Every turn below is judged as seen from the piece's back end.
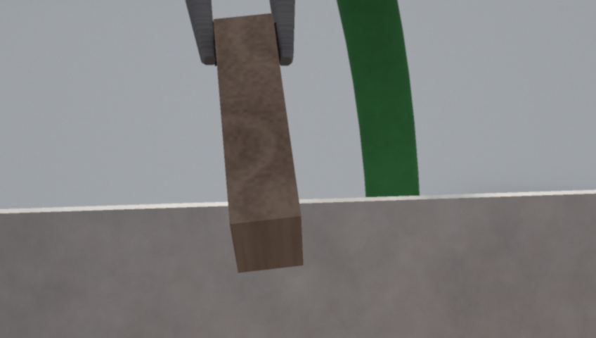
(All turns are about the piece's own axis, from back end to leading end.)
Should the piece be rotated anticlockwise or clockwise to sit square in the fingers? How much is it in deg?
9° anticlockwise

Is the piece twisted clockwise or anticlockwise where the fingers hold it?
Clockwise
